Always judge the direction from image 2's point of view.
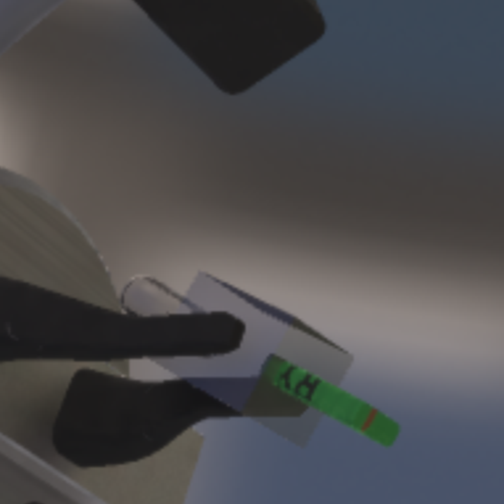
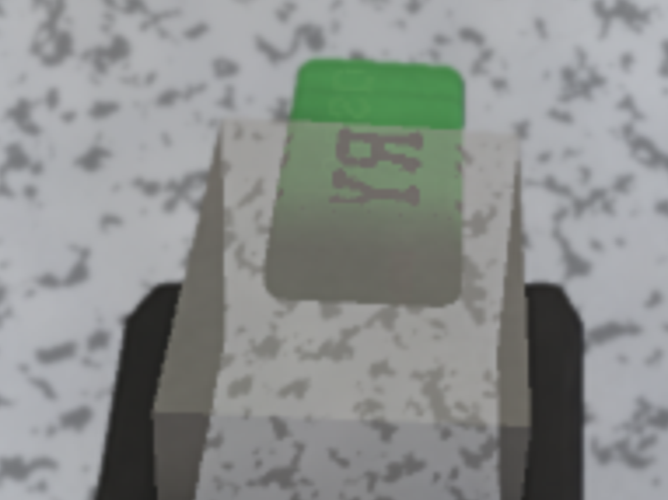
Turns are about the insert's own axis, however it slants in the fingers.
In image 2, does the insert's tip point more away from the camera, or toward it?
Away
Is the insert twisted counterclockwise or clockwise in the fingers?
Clockwise
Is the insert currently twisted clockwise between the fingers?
Yes
